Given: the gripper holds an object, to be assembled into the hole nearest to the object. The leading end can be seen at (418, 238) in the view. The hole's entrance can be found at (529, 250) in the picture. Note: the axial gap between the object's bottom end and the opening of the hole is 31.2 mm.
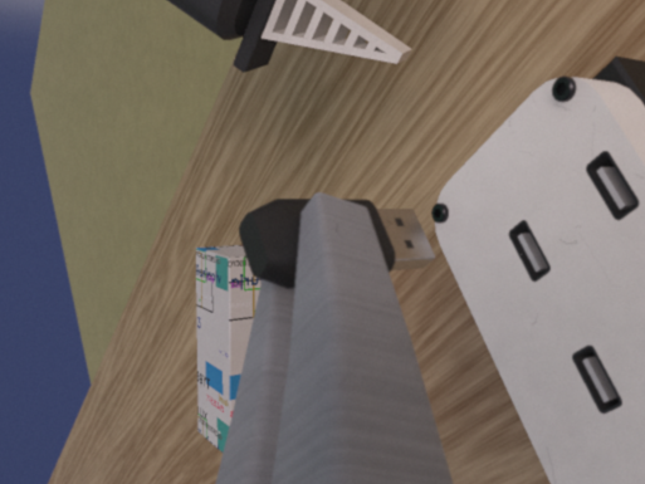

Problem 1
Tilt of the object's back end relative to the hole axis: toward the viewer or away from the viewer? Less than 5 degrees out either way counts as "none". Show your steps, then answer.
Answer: If it were straight, the object would be seen about 49° from end-on
It's seen about 47° from end-on
Its back end leans 49 - 47 = 2° toward the viewer, so its leading end points away from the viewer
Answer: none
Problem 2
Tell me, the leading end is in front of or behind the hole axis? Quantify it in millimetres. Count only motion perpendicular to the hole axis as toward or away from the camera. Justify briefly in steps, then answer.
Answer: Leading end at (418, 238), hole at (529, 250)
Gap along the axis ≈ 31.2 mm
Pushed straight in, it lands at (520, 231)
Its miss has a component of 7.1 px away from the viewer
Scale that way ≈ 3.41 px/mm
Offset = 7.1 / 3.41 = 2.1 mm
Answer: behind, 2.1 mm
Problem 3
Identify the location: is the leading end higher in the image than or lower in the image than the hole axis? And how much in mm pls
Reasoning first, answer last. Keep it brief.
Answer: Leading end at (418, 238), hole at (529, 250)
Gap along the axis ≈ 31.2 mm
Pushed straight in, it lands at (520, 231)
Its miss has a component of 19.5 px toward the top of the picture
Scale that way ≈ 4.32 px/mm
Offset = 19.5 / 4.32 = 4.5 mm
Answer: higher, 4.5 mm
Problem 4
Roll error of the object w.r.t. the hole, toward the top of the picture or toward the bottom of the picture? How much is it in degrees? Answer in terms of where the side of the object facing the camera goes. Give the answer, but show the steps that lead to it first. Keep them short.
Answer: Across its leading end, its midline runs from (407, 214) to (430, 263)
Matched to the hole, that would run from (407, 214) to (430, 263)
So it's rolled about 0°
Answer: 0 degrees
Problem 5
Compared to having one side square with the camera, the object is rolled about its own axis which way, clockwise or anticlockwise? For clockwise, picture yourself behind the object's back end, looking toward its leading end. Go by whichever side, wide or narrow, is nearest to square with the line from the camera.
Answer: anticlockwise
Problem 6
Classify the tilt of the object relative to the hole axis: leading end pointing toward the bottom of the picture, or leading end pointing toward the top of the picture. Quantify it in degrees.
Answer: down, 1 degree
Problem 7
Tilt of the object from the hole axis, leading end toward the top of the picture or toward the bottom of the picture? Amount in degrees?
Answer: down, 1 degree
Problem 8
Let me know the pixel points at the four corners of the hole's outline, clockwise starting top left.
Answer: (510, 233), (524, 221), (549, 268), (534, 279)
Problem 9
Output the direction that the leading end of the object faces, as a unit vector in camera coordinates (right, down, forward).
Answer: [0.80, -0.05, 0.59]
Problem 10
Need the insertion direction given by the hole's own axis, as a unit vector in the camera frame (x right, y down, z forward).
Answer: [0.82, -0.06, 0.56]
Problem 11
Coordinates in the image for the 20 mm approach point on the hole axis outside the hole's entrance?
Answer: (466, 256)
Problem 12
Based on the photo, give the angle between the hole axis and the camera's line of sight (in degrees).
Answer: 40 degrees
